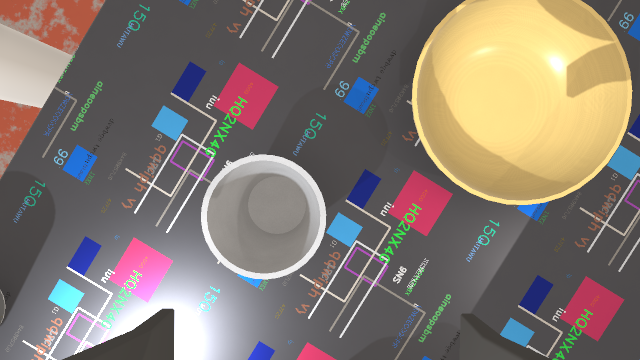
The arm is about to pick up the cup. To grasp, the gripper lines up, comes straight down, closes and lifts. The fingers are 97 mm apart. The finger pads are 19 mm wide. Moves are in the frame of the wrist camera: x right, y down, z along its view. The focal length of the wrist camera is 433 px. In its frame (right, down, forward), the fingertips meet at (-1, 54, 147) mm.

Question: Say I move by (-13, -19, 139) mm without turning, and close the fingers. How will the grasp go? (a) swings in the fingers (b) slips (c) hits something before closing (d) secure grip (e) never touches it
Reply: c

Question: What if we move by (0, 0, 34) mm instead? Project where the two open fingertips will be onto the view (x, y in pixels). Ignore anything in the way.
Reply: (201, 307) and (433, 310)

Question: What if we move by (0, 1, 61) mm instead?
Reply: (216, 292) and (419, 295)

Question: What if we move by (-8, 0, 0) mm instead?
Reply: (149, 336) and (435, 341)

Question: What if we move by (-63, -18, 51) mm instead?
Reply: (74, 255) and (285, 259)

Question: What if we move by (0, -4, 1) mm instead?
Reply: (175, 322) and (458, 327)
